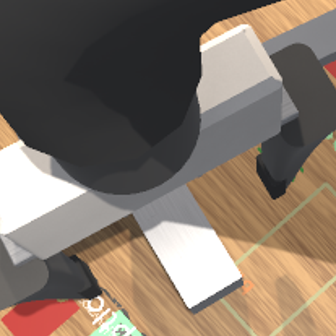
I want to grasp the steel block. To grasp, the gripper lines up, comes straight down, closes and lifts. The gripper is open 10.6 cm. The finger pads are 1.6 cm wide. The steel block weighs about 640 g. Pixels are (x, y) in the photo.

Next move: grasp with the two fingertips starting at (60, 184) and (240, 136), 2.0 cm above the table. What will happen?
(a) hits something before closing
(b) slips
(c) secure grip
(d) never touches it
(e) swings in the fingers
b
